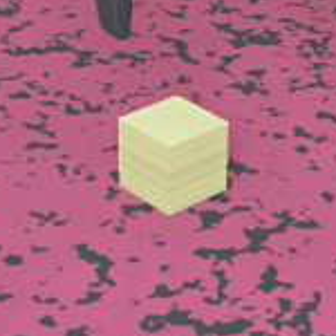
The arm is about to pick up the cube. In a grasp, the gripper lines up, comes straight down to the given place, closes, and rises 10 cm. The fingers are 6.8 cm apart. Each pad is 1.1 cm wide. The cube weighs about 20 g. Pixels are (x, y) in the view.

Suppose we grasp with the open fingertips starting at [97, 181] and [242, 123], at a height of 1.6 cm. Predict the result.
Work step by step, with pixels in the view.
Way in: clear.
The fingers overlap it by 1.2 cm from their tips.
Width at the pads: 2.7 cm
Once gripped, the pads press on it head-on.
Weight: about 20 g
Center of mass: [173, 154], 0.0 cm horizontally from the middle of where it's gripped
The pads can hold that.
Answer: It's held firmly, and lifts cleanly.
